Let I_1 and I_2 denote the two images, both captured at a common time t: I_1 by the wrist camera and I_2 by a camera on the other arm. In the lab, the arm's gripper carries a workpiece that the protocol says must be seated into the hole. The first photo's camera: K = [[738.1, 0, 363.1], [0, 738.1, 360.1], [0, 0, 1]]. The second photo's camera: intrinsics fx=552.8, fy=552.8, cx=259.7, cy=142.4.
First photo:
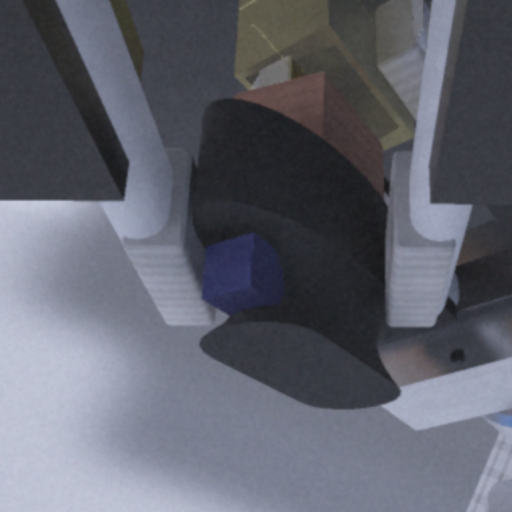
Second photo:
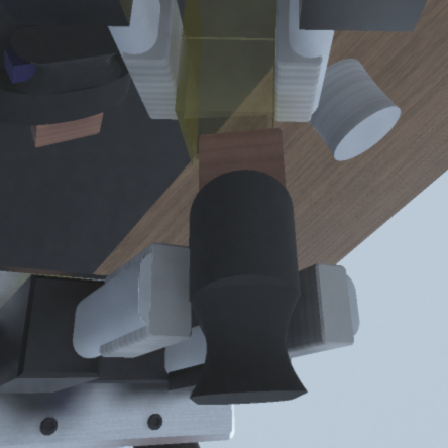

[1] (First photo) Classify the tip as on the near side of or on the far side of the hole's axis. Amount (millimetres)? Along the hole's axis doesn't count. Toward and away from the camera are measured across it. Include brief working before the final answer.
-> The first photo: tip at x=315, y=122, hole at x=329, y=108
The second photo: tip at x=238, y=156, hole at x=228, y=141
Let g be the gap along the axis, d the offset away from the first photo's camera, and s the offset to the right in the first photo
s ≈ -2.6 mm
In the first photo it looks 2.6 mm out along the axis: 0.7 g + 0.71 d + 0.01 s = 2.6
In the second photo it looks 3.3 mm out along the axis: 0.92 g - 0.35 d - 0.19 s = 3.3
Solving: g = 3.2 mm, d = 0.5 mm
Final answer: 0.5 mm to the far side

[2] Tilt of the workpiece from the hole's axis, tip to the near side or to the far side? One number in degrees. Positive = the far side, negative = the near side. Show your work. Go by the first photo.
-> If it were straight, the workpiece would be seen about 46° from end-on
It's seen about 51° from end-on
Its rear end leans 51 - 46 = 5° to the far side, so its tip points to the near side
Final answer: -5

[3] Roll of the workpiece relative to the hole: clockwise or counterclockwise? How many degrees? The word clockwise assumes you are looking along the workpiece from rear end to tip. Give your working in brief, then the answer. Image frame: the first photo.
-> Across its tip, its midline runs from x=279, y=135 to x=353, y=108
Matched to the hole, that would run from x=281, y=136 to x=352, y=107
So it's rolled about 3° clockwise
Final answer: 3° clockwise

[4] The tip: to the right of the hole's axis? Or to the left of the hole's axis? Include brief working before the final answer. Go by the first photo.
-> Tip at x=315, y=122, hole at x=329, y=108
Gap along the axis ≈ 3.2 mm
Pushed straight in, it lands at x=315, y=110
Its miss has a component of 13.5 px left
Scale that way ≈ 5.13 px/mm
Offset = 13.5 / 5.13 = 2.6 mm
Final answer: Left

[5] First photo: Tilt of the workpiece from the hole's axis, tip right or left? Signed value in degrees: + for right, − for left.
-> +1
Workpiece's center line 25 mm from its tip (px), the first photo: x=312, y=235
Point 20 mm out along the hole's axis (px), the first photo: x=330, y=189
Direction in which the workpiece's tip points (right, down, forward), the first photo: [0.00, -0.93, 0.36]
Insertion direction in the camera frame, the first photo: [-0.03, -0.90, 0.44]
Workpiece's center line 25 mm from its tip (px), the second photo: x=242, y=261
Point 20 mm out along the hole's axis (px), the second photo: x=224, y=225
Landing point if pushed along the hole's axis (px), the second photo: x=239, y=143

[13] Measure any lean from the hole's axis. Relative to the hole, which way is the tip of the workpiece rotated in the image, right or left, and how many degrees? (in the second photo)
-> Left, 4 degrees
